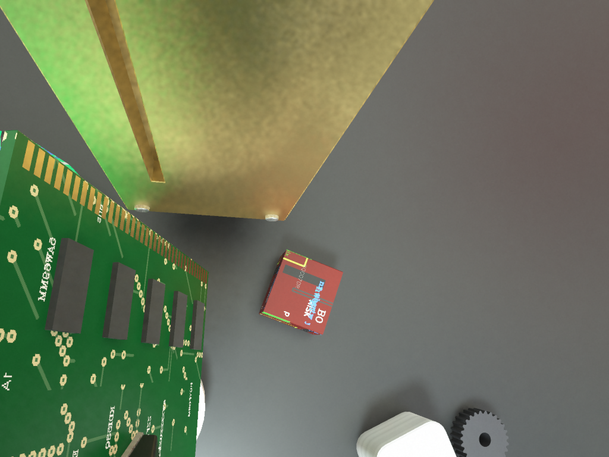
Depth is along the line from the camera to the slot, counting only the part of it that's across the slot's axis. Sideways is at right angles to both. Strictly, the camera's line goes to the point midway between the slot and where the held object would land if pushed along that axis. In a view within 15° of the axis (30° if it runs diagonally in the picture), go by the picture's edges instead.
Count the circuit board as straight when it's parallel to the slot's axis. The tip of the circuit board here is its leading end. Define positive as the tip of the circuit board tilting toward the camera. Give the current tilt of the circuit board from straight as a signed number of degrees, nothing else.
-4
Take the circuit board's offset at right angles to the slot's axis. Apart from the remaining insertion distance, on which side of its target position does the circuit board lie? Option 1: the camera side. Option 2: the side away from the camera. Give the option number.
2
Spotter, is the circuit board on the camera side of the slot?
No
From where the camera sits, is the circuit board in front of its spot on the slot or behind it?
behind
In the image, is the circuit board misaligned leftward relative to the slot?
No
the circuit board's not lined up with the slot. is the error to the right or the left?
to the right
